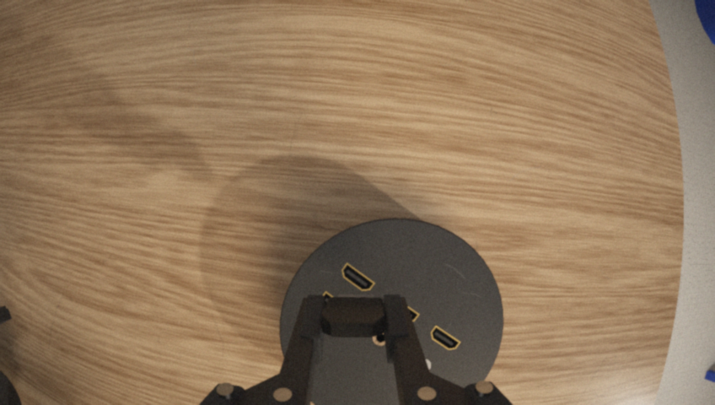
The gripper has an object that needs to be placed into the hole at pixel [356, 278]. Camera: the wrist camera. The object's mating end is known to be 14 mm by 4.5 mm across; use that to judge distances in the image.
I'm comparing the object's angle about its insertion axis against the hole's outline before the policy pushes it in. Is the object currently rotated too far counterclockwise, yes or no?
Yes.

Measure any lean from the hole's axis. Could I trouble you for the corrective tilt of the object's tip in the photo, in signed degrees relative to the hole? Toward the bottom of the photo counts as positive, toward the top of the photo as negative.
+6°

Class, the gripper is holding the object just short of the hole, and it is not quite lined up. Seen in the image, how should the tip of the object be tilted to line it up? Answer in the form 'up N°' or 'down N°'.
down 6°

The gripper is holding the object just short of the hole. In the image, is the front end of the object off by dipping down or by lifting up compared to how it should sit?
up

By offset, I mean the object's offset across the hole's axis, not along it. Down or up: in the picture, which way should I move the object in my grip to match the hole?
up

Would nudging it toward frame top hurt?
No

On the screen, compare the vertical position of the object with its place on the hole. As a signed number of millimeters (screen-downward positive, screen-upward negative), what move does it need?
-6 mm

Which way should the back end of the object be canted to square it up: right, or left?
It should be canted right.

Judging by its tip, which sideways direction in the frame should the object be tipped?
Left
